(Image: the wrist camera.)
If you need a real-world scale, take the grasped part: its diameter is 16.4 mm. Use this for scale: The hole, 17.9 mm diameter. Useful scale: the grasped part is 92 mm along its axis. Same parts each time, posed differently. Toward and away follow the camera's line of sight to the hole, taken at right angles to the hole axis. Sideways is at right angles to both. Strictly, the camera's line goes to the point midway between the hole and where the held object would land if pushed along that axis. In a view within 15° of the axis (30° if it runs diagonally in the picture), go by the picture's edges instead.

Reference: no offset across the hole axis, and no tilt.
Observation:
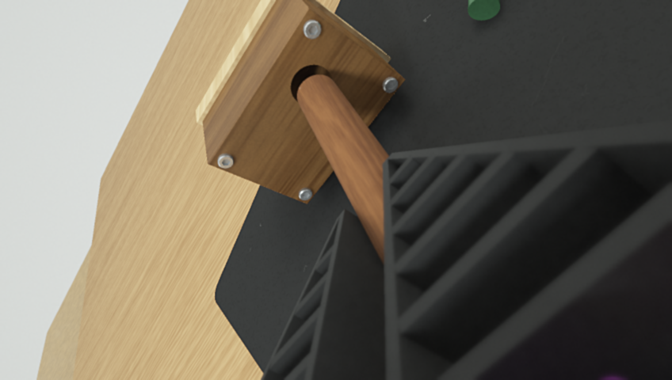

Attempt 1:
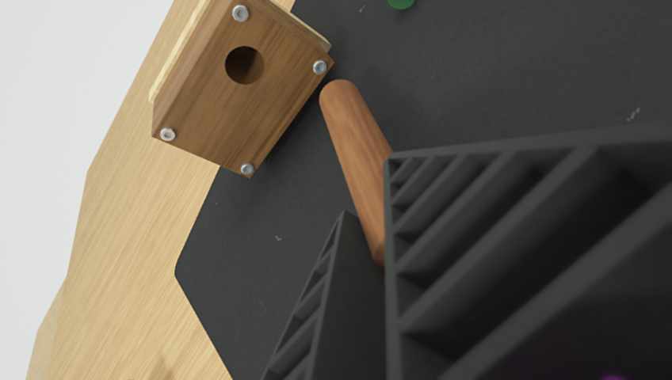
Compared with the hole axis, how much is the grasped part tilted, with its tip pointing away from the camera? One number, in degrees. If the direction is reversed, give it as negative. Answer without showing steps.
5.3

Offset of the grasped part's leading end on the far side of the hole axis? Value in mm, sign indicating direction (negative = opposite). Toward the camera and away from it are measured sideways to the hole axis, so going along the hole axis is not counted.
15.1

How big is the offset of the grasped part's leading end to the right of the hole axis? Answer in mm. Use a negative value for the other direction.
28.8
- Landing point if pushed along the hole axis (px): (314, 63)
